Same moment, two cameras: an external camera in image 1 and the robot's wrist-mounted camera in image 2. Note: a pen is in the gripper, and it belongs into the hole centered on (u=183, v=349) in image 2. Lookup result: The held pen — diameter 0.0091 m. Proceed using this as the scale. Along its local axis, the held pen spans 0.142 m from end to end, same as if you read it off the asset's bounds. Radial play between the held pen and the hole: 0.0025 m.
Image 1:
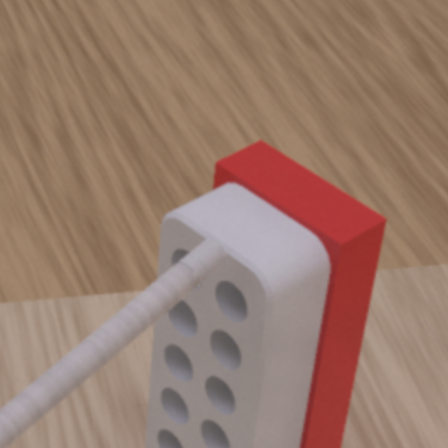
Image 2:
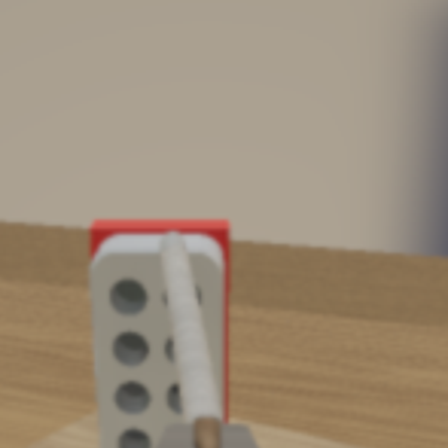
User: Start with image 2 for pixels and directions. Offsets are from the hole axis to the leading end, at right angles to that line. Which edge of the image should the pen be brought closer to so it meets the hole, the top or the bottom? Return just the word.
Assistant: bottom
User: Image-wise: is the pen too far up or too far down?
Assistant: Too far up
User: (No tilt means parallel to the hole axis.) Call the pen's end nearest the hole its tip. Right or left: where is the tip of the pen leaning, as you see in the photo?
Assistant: left
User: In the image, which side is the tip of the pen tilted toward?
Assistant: Left
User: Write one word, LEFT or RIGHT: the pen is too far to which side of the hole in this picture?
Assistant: LEFT
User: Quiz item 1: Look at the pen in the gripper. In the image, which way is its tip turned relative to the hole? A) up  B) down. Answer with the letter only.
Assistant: A
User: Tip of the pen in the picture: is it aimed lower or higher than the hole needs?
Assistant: higher
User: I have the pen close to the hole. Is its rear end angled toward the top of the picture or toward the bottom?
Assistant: Bottom
